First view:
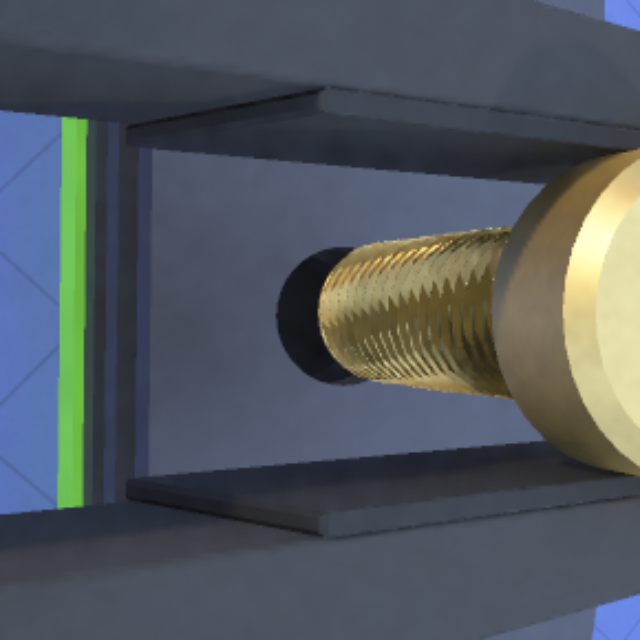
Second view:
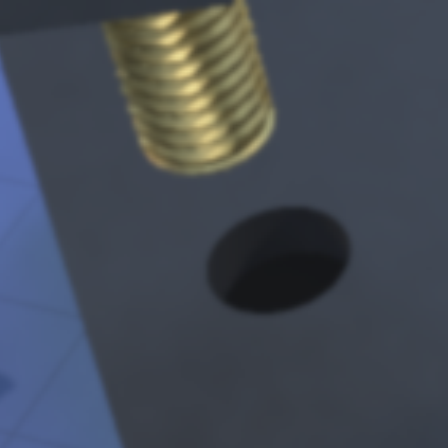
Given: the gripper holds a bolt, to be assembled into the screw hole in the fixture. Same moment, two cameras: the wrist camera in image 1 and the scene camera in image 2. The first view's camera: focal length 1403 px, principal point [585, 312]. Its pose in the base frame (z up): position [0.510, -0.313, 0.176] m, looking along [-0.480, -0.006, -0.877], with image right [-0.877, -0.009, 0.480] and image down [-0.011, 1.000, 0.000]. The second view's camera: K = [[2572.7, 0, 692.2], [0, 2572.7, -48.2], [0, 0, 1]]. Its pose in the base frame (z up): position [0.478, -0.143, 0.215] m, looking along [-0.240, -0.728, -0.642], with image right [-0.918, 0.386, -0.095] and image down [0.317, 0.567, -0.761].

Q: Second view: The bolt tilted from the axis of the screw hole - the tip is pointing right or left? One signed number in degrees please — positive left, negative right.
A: 0
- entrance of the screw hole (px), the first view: [344, 316]
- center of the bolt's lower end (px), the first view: [382, 312]
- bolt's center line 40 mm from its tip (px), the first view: [620, 312]
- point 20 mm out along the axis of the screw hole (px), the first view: [423, 316]
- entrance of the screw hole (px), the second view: [278, 259]
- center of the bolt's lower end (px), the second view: [209, 130]
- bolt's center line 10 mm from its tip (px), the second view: [183, 45]
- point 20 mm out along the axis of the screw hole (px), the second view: [232, 100]
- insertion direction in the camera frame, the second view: [0.09, 0.76, 0.64]
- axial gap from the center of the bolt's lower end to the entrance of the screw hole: 17.4 mm
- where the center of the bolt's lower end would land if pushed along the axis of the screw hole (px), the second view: [250, 267]
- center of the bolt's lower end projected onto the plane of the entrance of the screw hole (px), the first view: [318, 312]
